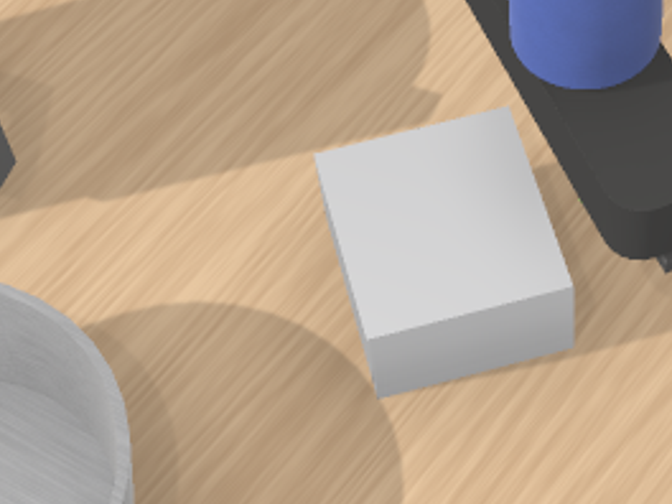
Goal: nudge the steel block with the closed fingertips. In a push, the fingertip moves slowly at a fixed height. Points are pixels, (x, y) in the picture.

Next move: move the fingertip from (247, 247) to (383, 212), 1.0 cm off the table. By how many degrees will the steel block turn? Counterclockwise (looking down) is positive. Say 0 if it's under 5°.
-14
